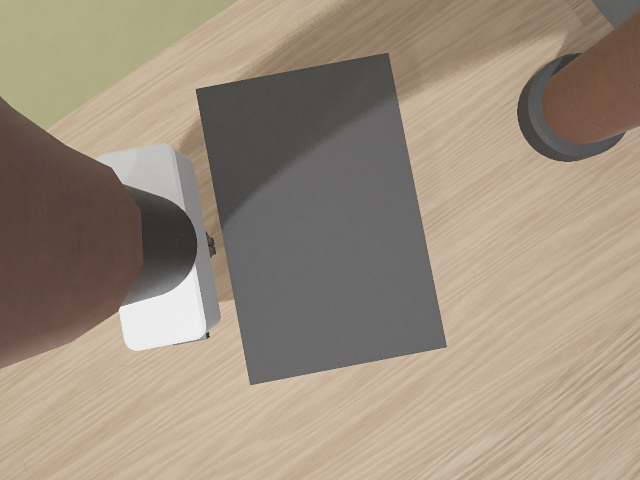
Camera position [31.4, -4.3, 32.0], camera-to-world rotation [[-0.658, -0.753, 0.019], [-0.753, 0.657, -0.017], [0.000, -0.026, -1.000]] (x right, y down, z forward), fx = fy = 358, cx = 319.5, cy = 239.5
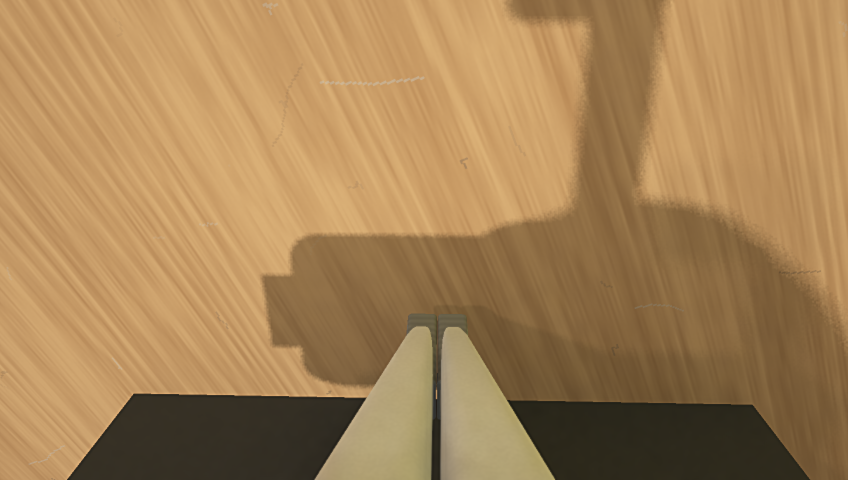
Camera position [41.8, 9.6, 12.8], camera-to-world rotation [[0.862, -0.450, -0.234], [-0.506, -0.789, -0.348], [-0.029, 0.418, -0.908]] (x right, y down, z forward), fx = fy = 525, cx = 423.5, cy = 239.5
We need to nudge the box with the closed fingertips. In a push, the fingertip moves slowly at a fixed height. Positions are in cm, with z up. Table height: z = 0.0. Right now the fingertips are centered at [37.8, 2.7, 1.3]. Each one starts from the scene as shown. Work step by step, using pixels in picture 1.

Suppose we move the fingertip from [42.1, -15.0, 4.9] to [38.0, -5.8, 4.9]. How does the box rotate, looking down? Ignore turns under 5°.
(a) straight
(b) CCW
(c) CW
Center of mass: [320, 222]
Path: [332, 52] to [276, 170]
Looking along the push, its line passes 4.6 cm right of the center of mass.
Pushing on the right turns it counterclockwise.
Answer: b

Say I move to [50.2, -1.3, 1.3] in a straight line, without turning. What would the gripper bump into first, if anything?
Path of the gripper's tip: [208, 247] to [150, 108]
Height above the table: 1.3 cm to 1.3 cm
Nothing is in the way.
Answer: Nothing

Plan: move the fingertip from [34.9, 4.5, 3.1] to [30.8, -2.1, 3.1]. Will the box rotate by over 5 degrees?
Center of mass: [320, 222]
Path: [208, 289] to [303, 273]
Looking along the push, its line passes 3.7 cm right of the center of mass.
Pushing on the right turns it counterclockwise.
Answer: Yes.

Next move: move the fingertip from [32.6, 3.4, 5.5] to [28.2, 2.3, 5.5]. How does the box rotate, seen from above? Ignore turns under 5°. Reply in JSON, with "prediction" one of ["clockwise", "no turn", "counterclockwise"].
Center of mass: [320, 222]
Path: [229, 305] to [279, 341]
Looking along the push, its line passes 8.9 cm right of the center of mass.
Pushing on the right turns it counterclockwise.
Answer: {"prediction": "counterclockwise"}

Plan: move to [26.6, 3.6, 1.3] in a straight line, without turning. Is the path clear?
Path of the gripper's tip: [208, 247] to [286, 353]
Height above the table: 1.3 cm to 1.3 cm
After 2.5 cm, the body of the gripper hits the box at [244, 346].
Answer: No.
